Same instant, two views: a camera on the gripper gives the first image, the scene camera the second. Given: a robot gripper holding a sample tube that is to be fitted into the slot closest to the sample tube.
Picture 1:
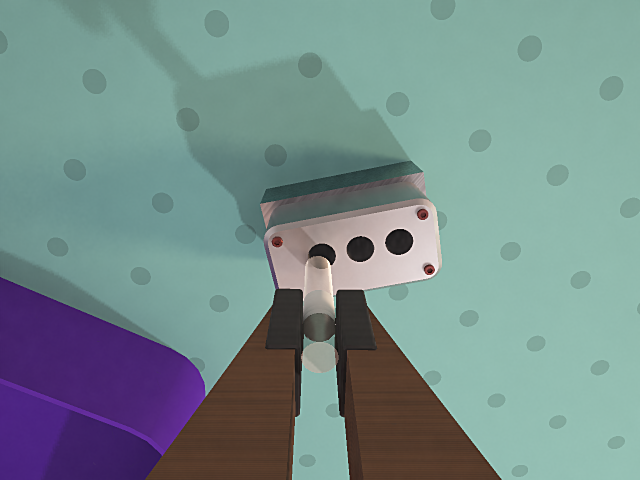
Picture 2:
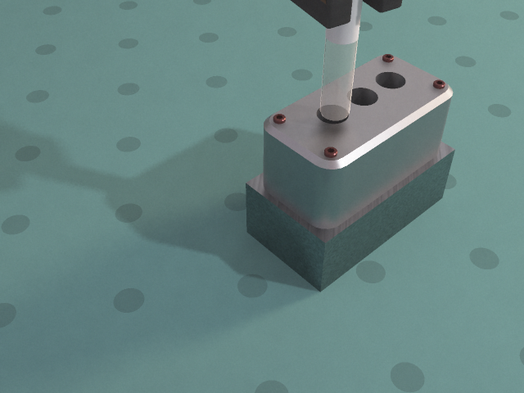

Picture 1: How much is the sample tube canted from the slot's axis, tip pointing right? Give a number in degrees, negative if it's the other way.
0

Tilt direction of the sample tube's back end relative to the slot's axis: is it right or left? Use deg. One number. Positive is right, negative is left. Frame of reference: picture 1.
0

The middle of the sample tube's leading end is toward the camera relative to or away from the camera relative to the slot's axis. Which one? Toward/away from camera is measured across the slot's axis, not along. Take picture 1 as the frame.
away

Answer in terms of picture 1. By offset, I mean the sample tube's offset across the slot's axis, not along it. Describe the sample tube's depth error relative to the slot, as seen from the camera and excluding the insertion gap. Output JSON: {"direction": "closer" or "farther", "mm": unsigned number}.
{"direction": "farther", "mm": 2.8}
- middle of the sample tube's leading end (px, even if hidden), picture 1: [317, 266]
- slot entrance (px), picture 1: [321, 256]
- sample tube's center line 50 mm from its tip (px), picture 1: [319, 348]
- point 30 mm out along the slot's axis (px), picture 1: [323, 295]
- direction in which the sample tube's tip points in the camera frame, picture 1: [-0.01, -0.35, 0.94]
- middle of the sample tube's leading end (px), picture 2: [334, 112]
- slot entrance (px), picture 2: [332, 114]
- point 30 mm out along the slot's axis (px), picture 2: [340, 29]
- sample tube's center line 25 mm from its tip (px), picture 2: [341, 41]
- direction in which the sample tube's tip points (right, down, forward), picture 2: [-0.01, 0.73, 0.69]
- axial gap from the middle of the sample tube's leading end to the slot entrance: 2.9 mm
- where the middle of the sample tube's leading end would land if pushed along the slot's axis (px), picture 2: [333, 120]
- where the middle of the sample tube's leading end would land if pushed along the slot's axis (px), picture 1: [317, 263]

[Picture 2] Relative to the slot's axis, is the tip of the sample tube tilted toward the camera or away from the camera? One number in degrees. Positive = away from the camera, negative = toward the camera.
0
